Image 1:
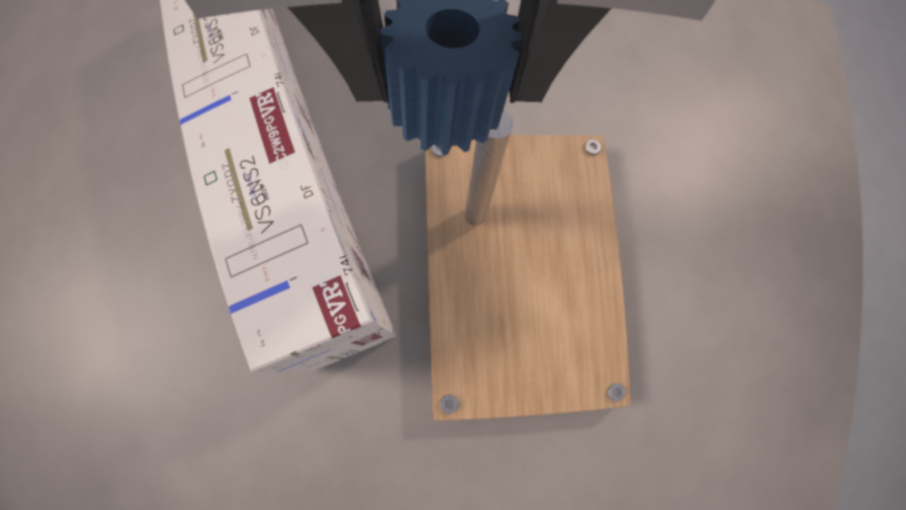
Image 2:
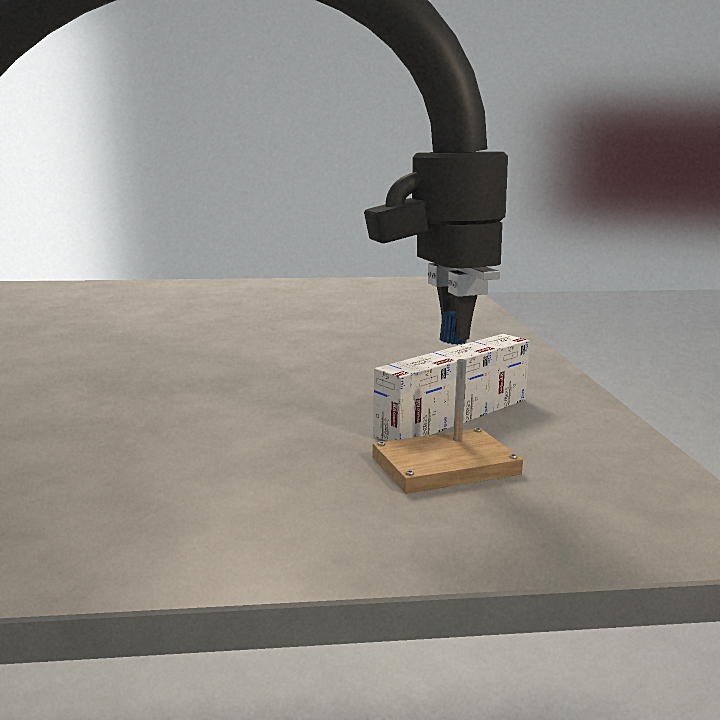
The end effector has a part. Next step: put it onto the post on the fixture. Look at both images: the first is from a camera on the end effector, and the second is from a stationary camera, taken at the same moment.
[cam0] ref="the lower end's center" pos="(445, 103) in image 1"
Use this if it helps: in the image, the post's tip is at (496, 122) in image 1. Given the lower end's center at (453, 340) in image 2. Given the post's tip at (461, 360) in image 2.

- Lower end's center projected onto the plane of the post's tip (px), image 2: (452, 356)
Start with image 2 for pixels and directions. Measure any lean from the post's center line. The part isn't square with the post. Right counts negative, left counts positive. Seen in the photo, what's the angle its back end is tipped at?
-4°
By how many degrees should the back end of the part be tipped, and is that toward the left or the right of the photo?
4°, toward the left.
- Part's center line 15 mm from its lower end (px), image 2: (455, 322)
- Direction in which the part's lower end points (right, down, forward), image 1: [-0.06, 0.27, 0.96]
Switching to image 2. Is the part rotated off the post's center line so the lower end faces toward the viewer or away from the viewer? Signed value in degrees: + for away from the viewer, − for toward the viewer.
+1
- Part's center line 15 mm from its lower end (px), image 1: (450, 55)
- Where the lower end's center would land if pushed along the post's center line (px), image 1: (445, 135)
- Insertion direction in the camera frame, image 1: [-0.02, 0.22, 0.98]
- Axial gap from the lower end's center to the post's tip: 13.7 mm
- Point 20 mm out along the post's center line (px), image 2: (462, 336)
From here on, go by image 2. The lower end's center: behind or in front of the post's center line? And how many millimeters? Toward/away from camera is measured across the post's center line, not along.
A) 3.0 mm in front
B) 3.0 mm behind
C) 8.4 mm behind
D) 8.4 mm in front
C
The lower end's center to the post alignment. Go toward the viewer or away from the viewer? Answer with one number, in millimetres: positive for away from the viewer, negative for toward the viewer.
-8.4
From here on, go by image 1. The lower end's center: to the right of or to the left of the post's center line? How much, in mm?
10.5 mm left
